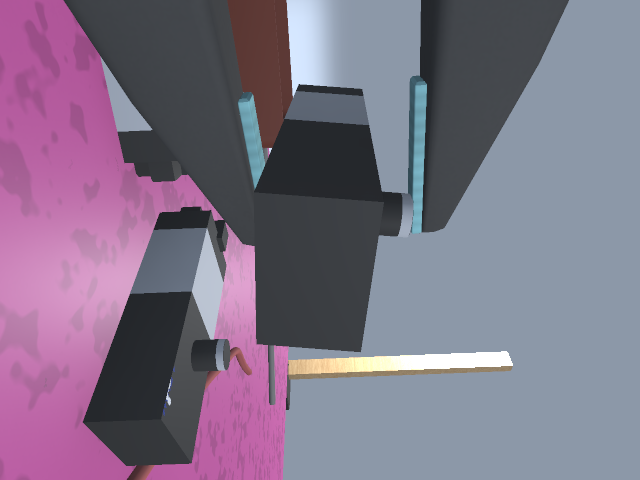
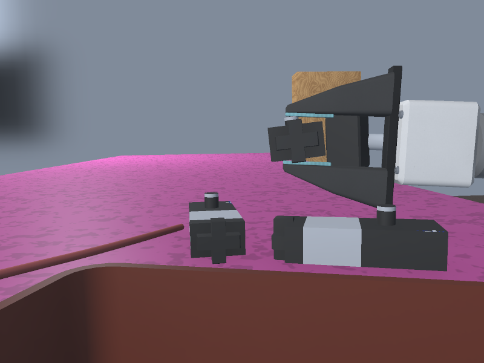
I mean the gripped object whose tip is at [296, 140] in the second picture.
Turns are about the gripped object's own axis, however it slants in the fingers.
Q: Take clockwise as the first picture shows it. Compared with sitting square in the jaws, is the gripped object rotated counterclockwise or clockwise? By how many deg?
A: 9° clockwise
